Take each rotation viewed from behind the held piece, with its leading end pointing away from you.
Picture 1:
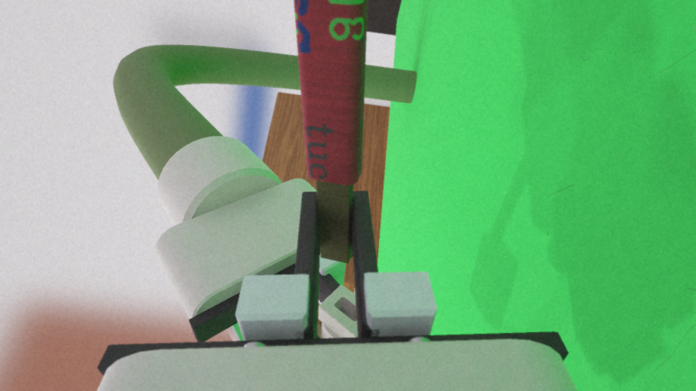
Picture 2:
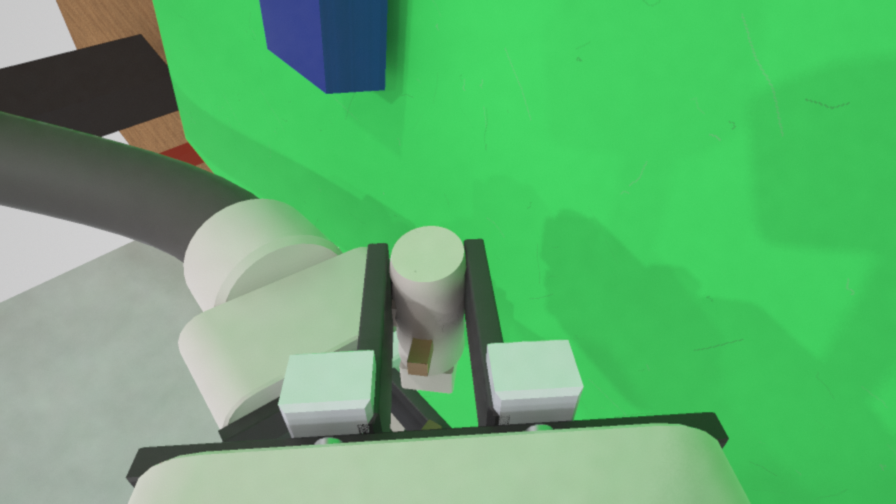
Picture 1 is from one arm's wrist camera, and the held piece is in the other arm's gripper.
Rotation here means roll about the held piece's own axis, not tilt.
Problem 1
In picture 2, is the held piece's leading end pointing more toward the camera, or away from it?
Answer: away
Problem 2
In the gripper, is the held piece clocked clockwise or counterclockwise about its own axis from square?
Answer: clockwise
